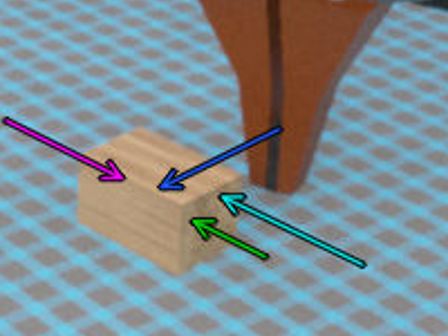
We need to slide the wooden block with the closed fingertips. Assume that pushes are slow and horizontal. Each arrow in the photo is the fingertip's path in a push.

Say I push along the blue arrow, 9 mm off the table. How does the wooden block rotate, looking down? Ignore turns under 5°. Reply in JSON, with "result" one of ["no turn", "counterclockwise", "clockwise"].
{"result": "counterclockwise"}
